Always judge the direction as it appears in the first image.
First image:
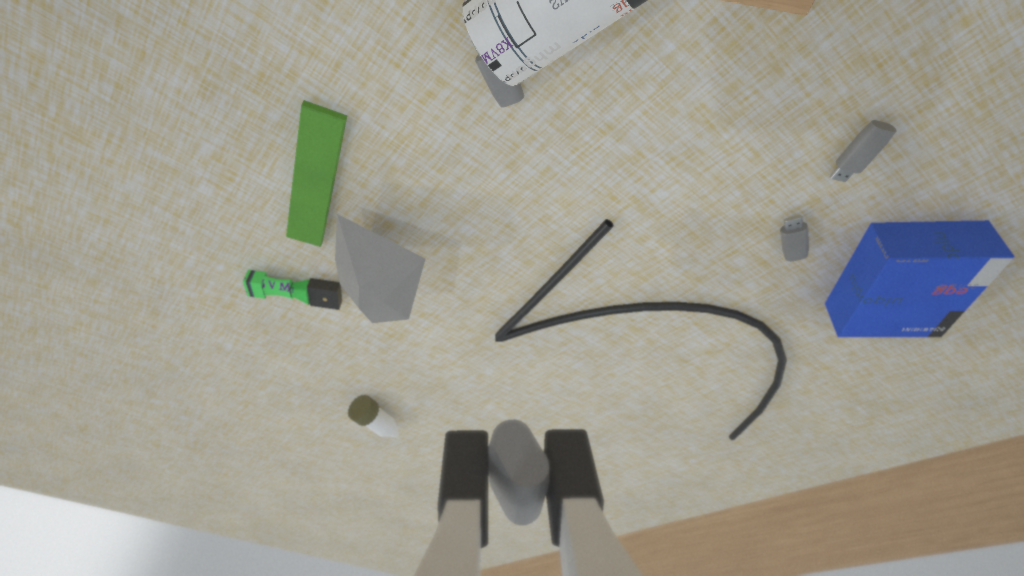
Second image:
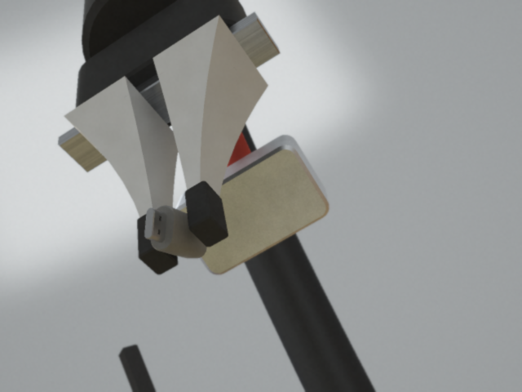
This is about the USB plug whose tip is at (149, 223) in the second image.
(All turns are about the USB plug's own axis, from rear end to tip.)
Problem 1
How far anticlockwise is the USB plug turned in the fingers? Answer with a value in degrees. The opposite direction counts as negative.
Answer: 28

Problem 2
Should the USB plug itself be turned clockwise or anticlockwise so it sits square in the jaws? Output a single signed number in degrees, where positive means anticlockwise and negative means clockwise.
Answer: -28
